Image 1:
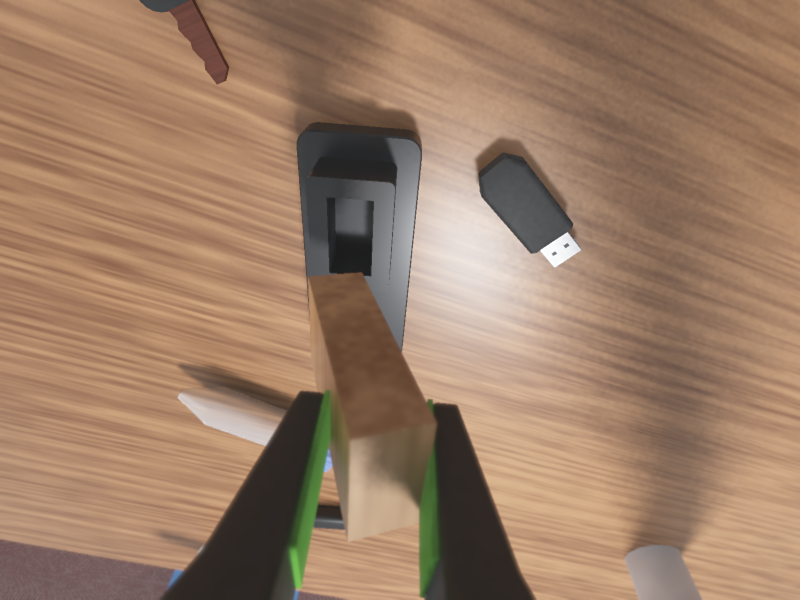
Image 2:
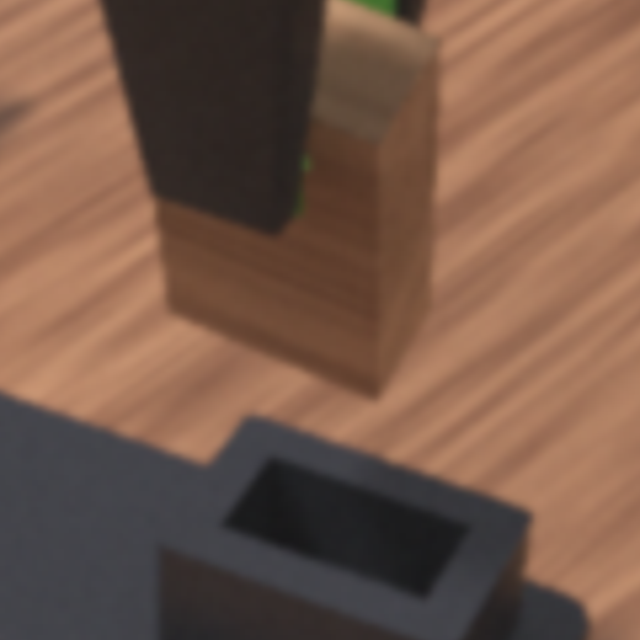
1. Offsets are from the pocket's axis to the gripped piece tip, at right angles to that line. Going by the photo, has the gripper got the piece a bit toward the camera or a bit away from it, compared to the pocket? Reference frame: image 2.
A bit away from the camera, 2.9 mm.
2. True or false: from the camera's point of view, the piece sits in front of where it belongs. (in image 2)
False
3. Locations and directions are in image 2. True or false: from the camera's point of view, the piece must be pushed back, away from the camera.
False
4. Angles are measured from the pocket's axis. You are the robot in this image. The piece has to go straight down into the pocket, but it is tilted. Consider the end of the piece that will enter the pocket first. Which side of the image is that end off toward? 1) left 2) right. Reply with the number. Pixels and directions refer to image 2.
2
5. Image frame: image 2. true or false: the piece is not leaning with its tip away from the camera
false
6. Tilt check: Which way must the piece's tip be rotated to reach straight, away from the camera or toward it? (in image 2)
The tip must be rotated 20° toward the camera.
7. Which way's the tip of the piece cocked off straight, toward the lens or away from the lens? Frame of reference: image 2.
Away
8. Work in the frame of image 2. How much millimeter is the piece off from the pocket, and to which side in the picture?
6.9 mm to the left
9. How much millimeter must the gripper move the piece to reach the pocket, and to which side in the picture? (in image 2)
6.9 mm to the right
